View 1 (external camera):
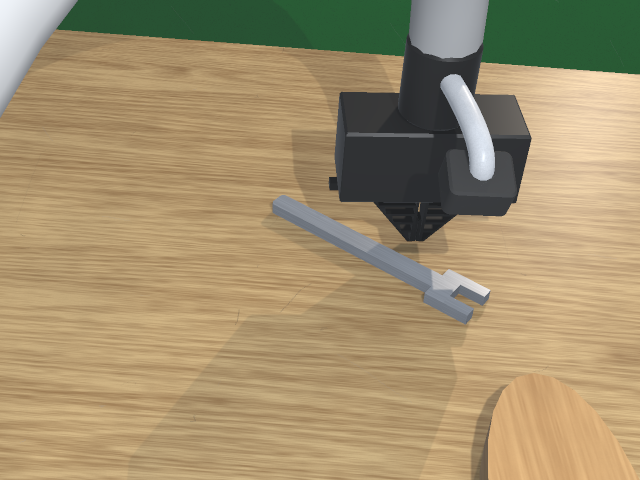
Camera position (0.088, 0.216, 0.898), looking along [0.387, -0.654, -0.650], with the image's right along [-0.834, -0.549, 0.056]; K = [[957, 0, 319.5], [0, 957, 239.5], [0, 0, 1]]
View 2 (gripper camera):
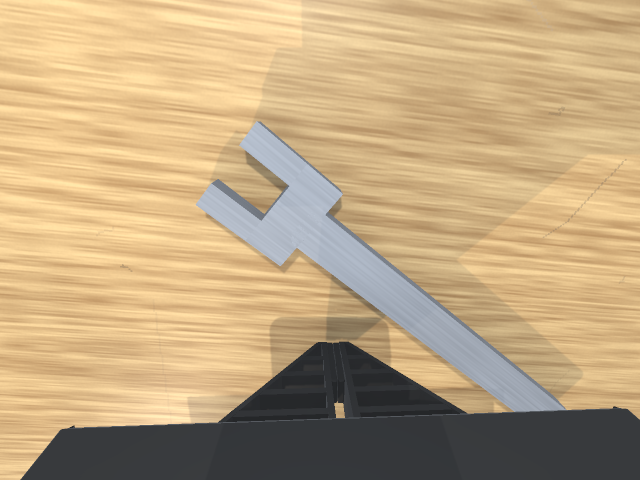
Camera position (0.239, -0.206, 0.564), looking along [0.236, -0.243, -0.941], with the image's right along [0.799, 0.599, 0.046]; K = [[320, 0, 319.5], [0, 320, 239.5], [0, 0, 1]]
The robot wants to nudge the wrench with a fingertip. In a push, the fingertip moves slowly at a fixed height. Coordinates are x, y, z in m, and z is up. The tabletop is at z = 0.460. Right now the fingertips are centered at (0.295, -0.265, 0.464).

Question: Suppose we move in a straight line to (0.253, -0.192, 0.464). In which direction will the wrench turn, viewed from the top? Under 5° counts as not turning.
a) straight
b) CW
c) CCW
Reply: b

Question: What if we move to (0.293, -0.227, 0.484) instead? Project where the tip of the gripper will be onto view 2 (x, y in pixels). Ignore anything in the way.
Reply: (412, 304)

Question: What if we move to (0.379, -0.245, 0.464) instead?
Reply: (517, 412)

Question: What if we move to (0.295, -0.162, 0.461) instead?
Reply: (534, 120)

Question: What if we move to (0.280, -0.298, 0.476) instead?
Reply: (247, 417)

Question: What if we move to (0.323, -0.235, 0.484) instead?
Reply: (464, 371)
